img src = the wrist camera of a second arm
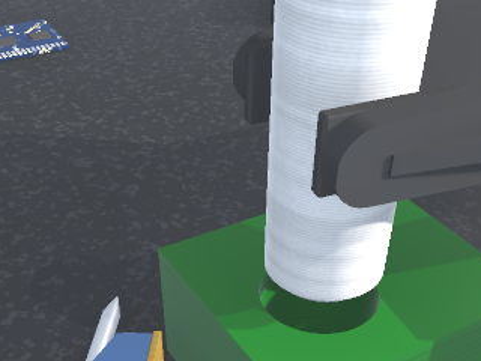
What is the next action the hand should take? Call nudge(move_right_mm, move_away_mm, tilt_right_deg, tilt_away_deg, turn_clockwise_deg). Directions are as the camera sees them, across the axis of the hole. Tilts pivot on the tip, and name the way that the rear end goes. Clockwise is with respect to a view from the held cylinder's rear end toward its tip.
nudge(-0.2, -0.2, 0, 0, 0)
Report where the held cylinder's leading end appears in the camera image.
(322, 270)
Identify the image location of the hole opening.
(318, 292)
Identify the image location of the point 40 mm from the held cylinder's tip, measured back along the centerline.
(349, 44)
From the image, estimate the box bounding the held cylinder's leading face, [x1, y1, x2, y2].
[274, 242, 371, 301]
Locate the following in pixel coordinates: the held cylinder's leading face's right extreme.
(371, 275)
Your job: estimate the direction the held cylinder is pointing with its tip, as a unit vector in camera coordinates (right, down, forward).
[-0.01, 0.71, 0.71]
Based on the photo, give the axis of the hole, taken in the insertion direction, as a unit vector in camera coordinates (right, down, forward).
[-0.01, 0.70, 0.71]
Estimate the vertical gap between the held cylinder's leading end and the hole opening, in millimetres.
5.0 mm
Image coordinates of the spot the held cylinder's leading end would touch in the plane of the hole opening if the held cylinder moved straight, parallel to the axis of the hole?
(320, 292)
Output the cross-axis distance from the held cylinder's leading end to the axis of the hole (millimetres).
0.3 mm
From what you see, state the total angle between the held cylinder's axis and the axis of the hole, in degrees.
0.2°
